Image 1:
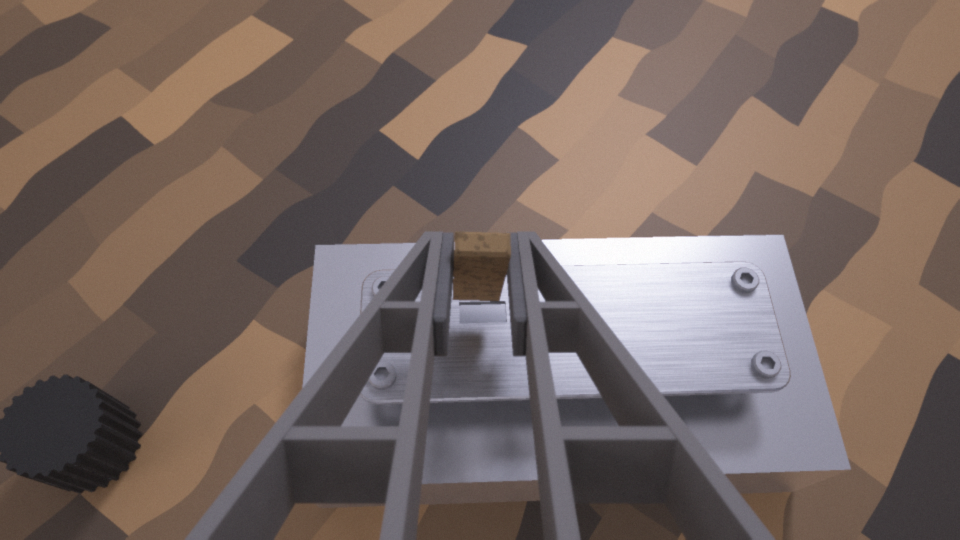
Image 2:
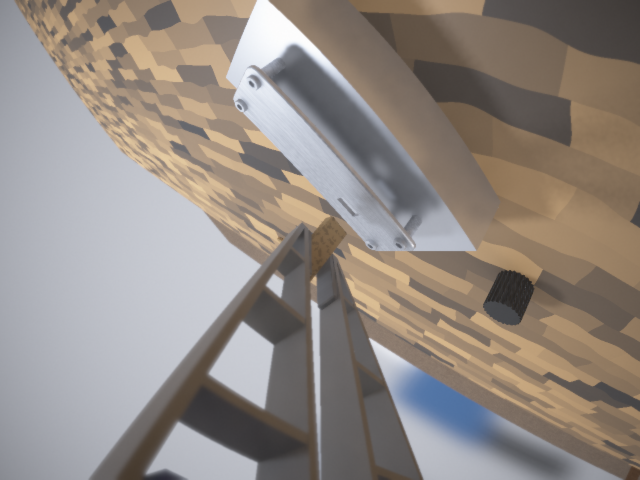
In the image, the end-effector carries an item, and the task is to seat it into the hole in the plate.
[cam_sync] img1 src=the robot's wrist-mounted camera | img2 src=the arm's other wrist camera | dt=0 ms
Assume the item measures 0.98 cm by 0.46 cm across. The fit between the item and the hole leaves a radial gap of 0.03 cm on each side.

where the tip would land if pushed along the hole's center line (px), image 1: (475, 308)
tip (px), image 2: (337, 224)
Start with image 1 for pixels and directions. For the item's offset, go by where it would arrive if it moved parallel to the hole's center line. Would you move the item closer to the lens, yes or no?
Yes
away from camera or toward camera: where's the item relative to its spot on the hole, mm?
away from camera, 0.9 mm
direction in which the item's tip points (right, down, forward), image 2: [0.57, -0.70, 0.44]
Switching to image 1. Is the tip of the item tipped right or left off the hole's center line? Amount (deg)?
left, 2°
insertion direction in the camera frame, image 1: [-0.02, 0.47, 0.88]
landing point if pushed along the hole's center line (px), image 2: (349, 210)
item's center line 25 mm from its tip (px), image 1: (482, 246)
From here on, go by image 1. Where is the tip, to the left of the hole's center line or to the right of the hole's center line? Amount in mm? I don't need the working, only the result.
left, 1.6 mm
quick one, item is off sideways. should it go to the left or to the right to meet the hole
to the right
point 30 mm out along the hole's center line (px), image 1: (486, 244)
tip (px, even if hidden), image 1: (476, 291)
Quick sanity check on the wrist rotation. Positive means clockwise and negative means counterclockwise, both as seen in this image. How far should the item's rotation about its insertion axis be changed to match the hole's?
-2°
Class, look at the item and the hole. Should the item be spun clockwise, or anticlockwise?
anticlockwise
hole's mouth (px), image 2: (348, 207)
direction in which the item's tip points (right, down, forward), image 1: [-0.05, 0.34, 0.94]
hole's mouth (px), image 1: (482, 312)
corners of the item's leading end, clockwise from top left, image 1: (456, 283), (496, 284), (496, 299), (455, 298)
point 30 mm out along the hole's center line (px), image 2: (302, 262)
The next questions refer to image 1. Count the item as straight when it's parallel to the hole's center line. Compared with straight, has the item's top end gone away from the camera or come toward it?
Toward
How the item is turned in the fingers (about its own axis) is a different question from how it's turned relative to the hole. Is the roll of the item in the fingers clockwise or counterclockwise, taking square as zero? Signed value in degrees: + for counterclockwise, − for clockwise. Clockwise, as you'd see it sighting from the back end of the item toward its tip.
-1
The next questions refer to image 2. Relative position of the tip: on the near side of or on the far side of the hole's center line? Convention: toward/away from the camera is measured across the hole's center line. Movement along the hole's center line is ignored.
far side
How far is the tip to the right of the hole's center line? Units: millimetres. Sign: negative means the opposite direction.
1.2
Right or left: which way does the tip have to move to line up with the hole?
left
